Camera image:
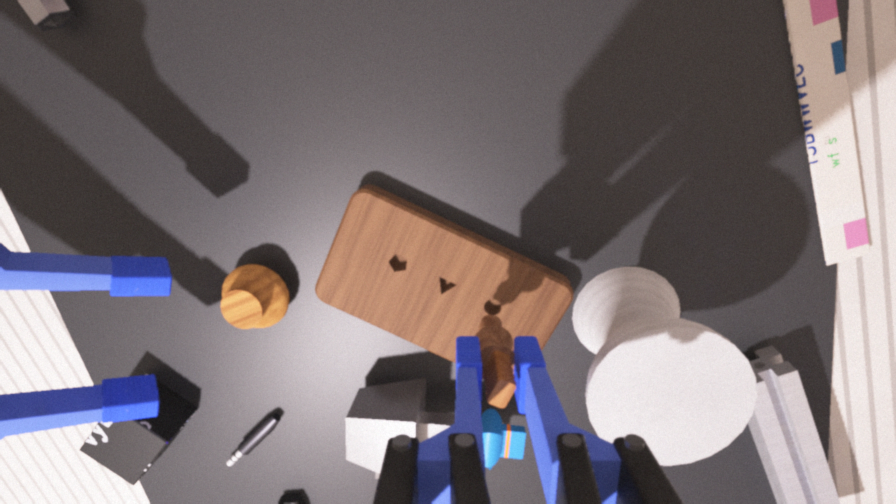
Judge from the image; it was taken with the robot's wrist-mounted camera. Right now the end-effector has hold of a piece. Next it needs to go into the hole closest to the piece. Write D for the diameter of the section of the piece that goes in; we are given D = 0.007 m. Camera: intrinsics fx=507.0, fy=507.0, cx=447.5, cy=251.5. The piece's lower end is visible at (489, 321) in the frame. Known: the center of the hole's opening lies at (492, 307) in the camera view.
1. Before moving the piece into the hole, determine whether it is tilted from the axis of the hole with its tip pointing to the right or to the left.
Left
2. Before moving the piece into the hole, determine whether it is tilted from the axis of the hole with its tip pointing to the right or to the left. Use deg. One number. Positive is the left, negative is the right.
5.5
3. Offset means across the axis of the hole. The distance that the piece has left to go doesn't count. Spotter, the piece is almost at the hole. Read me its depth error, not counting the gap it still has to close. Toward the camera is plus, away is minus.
-1.7 mm
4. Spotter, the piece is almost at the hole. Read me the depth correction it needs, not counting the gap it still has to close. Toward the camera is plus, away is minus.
+1.7 mm
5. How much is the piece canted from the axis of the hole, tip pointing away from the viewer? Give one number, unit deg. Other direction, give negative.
0.7
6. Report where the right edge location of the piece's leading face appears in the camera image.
(497, 322)
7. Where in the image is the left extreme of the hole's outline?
(483, 306)
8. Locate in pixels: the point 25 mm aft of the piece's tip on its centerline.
(494, 352)
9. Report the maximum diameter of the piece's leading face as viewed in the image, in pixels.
17
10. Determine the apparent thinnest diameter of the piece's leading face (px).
15
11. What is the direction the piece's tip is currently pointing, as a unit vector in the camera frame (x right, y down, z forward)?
[0.00, -0.32, 0.95]
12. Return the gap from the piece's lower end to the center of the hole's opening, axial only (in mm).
10.3
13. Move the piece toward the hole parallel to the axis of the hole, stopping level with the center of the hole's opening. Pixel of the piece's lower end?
(489, 310)
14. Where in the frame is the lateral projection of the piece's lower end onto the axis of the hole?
(492, 318)
